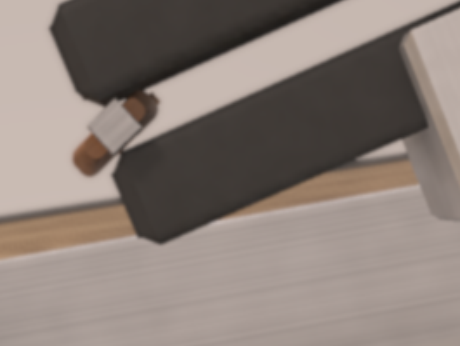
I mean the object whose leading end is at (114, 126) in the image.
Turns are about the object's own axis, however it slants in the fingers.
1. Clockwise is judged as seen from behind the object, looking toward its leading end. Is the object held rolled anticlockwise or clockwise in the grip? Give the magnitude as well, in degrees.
20° clockwise
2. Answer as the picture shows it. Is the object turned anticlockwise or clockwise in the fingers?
anticlockwise
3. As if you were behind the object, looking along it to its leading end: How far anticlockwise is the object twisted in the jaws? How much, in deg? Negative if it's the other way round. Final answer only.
-20
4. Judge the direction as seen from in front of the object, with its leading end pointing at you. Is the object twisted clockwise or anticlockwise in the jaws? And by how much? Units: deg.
20° anticlockwise
